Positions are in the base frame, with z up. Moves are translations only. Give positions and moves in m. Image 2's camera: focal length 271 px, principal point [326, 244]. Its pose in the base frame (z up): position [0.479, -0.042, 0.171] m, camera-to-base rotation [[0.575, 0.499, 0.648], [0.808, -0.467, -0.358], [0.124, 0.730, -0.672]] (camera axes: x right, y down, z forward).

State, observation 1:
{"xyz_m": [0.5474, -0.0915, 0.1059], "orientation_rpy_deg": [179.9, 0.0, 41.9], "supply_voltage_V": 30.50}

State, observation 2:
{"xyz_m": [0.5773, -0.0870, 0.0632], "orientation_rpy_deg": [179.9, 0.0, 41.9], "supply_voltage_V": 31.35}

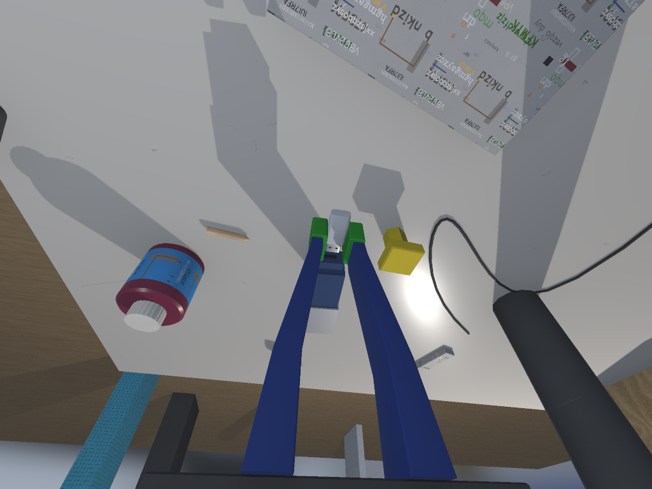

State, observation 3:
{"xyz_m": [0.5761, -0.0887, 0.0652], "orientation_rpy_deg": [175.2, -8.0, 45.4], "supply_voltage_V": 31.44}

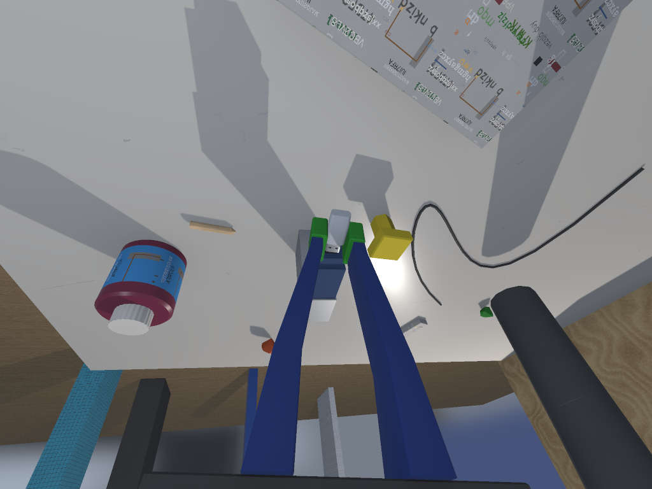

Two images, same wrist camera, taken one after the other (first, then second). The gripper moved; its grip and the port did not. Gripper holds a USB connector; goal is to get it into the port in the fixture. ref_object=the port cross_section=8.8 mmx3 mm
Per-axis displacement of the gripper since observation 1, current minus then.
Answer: [0.0287, 0.0028, -0.0407]

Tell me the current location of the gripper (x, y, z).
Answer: [0.5761, -0.0887, 0.0652]

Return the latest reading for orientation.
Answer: [175.2, -8.0, 45.4]
